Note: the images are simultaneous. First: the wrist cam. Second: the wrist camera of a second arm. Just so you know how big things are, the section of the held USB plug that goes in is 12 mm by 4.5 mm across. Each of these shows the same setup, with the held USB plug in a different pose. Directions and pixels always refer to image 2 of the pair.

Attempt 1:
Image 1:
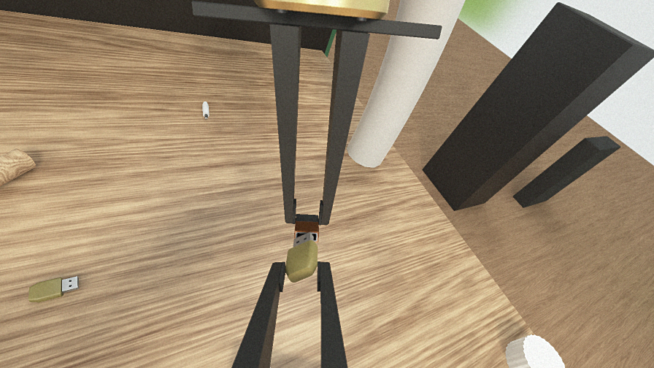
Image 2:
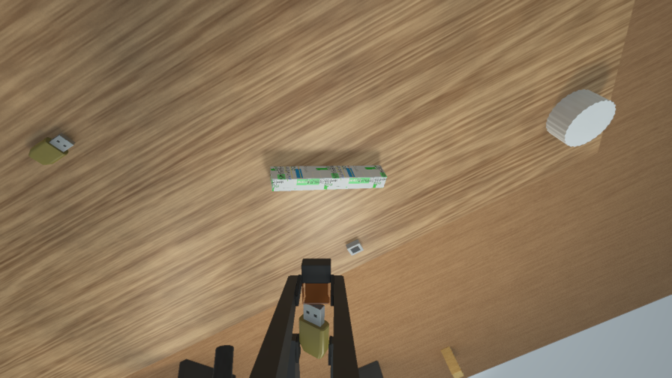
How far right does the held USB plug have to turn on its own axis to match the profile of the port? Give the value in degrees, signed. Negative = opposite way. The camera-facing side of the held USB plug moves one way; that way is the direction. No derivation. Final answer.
+31
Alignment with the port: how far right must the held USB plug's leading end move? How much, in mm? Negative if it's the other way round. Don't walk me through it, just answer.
+1.8
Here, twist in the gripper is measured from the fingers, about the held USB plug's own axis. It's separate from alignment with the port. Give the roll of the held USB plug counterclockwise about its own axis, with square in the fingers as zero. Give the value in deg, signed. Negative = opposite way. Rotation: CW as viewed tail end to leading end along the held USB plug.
+27
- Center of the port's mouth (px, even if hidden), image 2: x=317, y=299

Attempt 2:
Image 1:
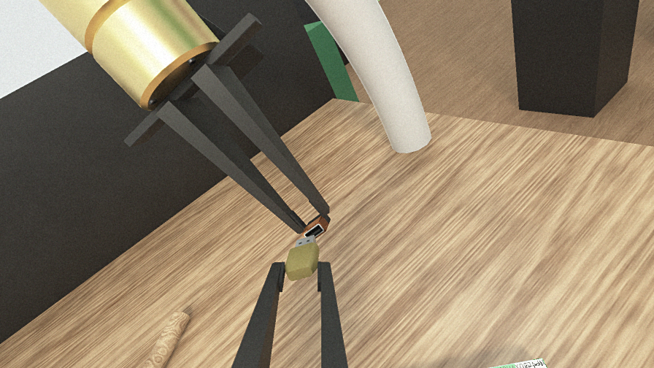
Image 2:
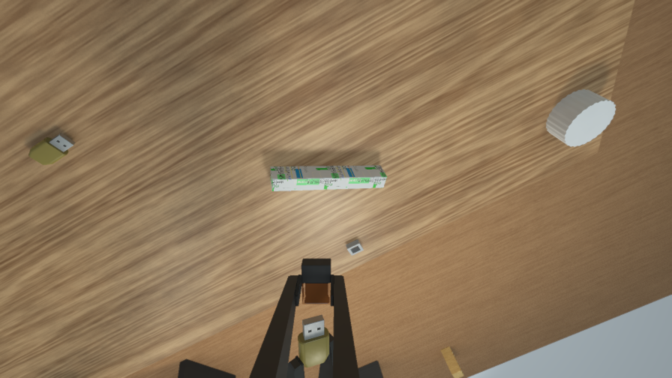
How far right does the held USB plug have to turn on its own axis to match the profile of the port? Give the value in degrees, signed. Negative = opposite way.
-19
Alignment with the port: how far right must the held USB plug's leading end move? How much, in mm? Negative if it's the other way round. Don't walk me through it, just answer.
+2.4
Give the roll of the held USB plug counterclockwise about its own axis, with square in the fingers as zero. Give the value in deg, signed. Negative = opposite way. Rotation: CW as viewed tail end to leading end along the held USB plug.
+20
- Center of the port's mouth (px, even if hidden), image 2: x=317, y=299

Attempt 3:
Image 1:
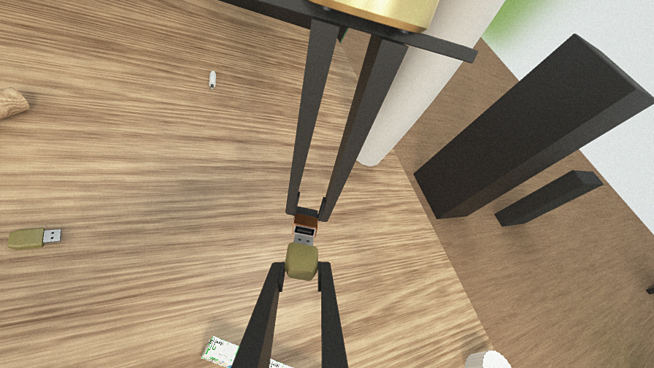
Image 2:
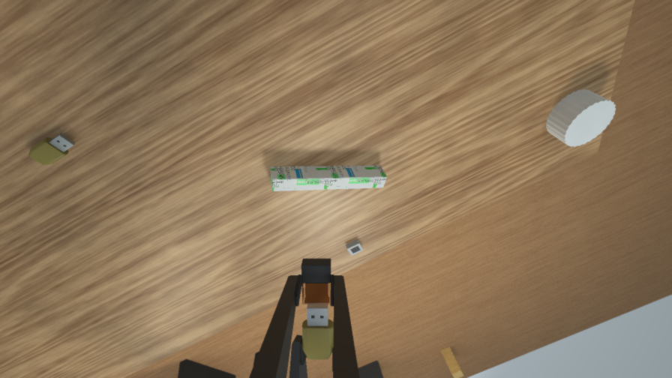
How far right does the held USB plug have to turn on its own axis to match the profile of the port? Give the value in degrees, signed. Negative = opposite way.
+1
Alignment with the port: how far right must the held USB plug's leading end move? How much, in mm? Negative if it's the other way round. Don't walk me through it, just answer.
-0.2
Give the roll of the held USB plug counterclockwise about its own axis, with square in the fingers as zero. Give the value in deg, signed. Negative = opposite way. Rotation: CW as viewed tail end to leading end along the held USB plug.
-13
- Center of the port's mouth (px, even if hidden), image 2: x=317, y=299

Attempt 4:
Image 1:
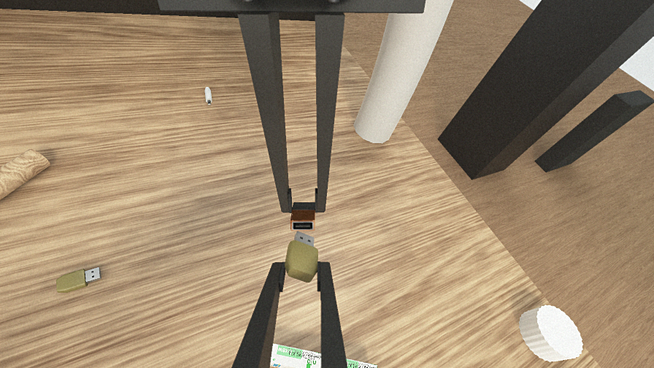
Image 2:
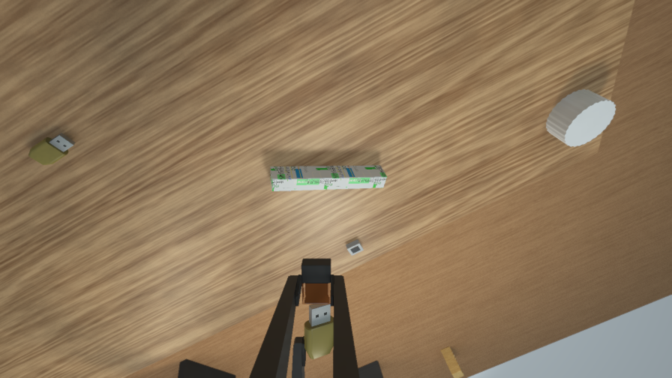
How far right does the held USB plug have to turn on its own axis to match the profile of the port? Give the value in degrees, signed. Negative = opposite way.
-25
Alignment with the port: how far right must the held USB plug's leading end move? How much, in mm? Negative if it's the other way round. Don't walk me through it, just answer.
-1.6
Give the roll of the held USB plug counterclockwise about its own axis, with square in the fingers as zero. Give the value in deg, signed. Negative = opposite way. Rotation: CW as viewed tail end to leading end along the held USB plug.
-25
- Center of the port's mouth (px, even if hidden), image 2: x=317, y=299

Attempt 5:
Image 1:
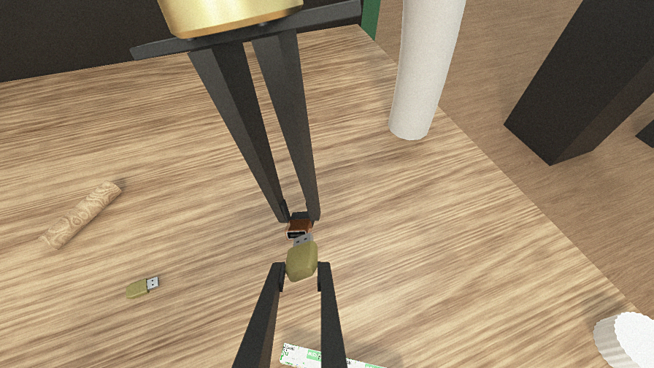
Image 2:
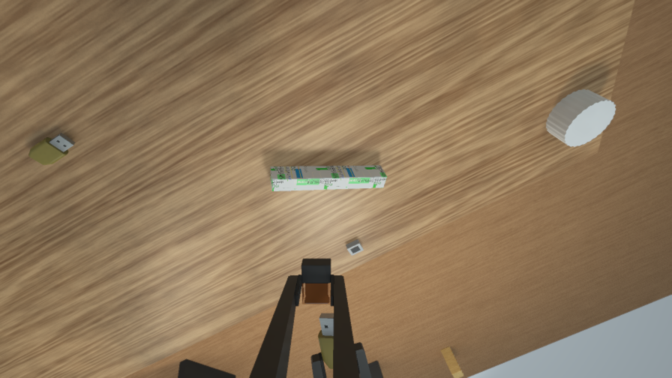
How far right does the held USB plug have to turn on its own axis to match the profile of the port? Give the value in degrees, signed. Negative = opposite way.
+15
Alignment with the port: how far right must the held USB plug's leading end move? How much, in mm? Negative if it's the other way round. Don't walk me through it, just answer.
-7.2
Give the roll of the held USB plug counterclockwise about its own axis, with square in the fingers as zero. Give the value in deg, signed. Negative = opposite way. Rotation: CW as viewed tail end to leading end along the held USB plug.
+24
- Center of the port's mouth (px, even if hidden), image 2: x=317, y=299
